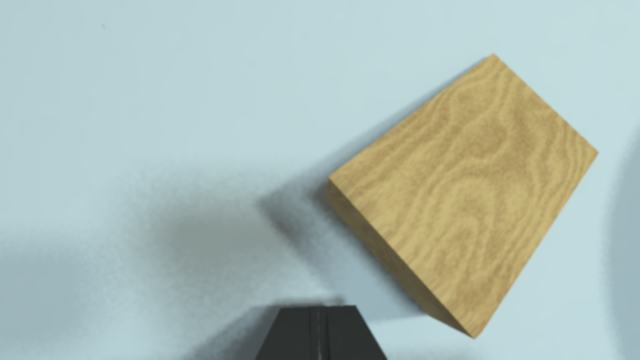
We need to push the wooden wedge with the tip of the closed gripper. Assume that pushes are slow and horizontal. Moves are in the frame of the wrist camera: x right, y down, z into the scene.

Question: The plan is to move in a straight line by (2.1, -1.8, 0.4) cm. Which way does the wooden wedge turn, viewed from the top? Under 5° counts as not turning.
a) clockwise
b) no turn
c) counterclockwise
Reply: b

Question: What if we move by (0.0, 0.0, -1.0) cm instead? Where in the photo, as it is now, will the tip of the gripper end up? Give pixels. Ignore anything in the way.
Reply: (318, 327)
